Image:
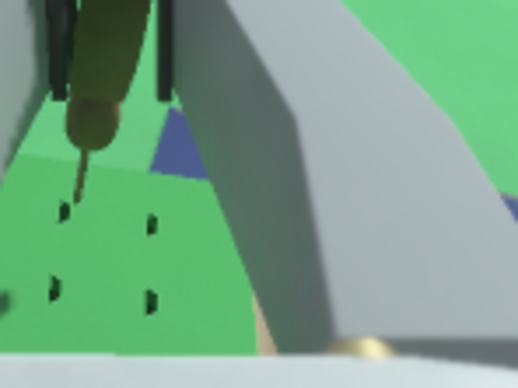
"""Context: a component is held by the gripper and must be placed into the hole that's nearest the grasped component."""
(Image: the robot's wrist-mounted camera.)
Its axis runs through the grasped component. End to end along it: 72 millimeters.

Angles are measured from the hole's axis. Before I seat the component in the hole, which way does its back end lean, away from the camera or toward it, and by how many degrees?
Toward the camera, by 9 degrees.
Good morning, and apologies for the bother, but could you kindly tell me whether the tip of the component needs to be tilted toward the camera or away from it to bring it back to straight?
Toward
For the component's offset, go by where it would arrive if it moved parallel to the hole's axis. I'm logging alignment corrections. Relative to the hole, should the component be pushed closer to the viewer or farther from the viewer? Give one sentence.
It should be pushed closer to the viewer.
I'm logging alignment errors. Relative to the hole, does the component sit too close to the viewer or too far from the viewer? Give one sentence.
It sits too far from the viewer.
